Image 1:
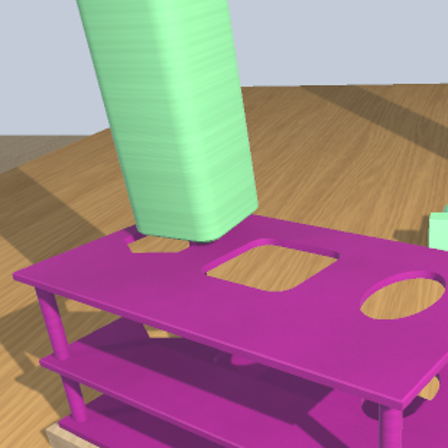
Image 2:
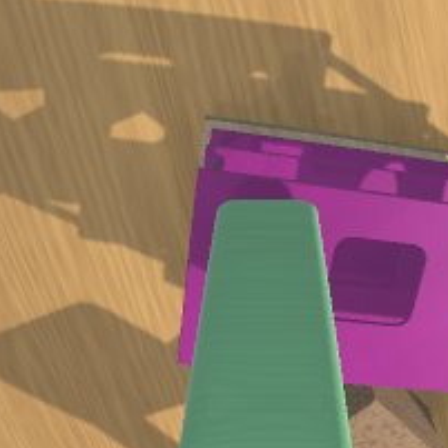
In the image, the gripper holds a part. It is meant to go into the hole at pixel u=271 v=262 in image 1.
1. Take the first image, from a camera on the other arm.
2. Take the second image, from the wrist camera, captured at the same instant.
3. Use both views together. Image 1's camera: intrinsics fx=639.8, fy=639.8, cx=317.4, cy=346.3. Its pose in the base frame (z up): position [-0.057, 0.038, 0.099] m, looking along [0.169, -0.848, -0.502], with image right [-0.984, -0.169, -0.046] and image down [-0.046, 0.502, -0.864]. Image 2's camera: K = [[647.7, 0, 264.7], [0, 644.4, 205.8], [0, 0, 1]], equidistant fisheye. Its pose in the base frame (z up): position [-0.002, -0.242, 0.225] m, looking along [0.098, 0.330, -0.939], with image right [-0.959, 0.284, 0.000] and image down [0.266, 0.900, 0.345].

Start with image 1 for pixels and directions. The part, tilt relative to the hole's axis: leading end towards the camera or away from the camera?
away

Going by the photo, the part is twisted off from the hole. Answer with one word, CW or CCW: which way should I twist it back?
CW

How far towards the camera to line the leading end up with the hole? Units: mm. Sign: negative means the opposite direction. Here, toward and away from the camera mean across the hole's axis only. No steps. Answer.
+35.3

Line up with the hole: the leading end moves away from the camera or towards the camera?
towards
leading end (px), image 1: x=199, y=219
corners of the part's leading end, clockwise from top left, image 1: x=134, y=233, x=188, y=198, x=261, y=206, x=211, y=244
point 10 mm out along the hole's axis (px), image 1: x=268, y=230
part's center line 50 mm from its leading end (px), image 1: x=166, y=60
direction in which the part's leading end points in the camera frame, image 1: [0.09, 0.82, 0.56]
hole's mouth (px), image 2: x=374, y=283
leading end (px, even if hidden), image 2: x=267, y=243
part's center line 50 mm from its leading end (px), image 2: x=266, y=333
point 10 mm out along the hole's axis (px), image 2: x=379, y=296
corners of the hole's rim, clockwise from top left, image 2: x=337, y=234, x=430, y=246, x=408, y=328, x=319, y=318
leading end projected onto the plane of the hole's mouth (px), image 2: x=267, y=239
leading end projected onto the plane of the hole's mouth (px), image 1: x=200, y=229

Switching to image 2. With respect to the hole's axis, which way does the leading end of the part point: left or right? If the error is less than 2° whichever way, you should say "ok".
ok
